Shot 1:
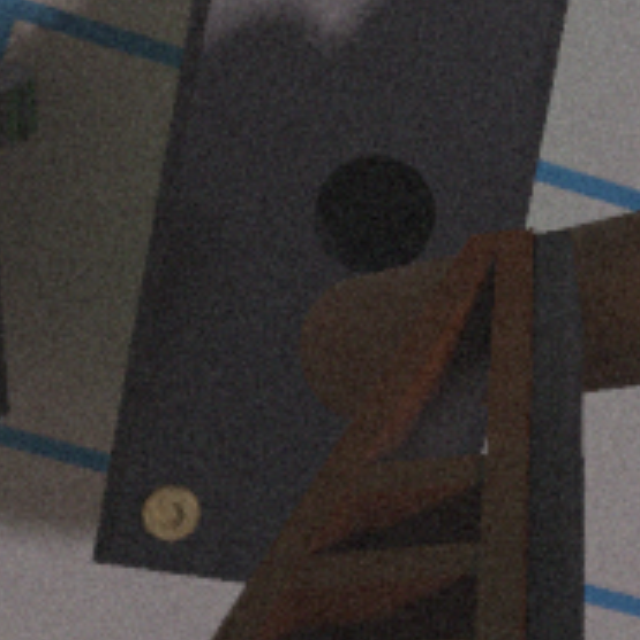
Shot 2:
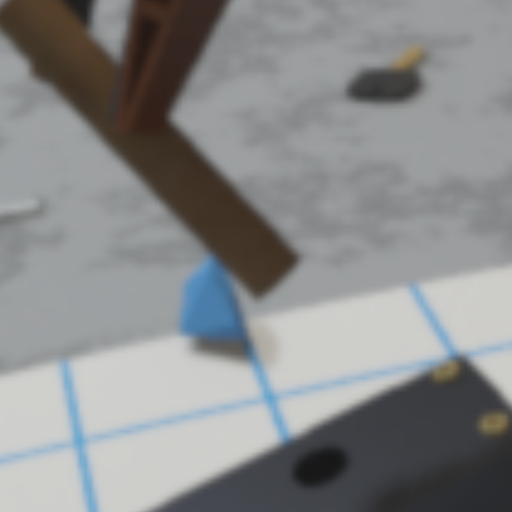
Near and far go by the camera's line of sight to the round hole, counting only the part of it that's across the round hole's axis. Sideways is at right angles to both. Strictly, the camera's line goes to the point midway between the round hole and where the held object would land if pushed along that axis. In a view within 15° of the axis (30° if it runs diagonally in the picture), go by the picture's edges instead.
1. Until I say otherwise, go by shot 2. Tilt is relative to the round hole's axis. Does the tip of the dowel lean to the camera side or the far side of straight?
It leans to the camera side, by 23°.
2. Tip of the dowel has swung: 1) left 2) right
2
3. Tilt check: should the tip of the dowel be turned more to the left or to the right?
left
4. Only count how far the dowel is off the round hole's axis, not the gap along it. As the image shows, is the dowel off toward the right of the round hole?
Yes
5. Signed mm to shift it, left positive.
4.2 mm
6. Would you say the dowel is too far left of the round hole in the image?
No
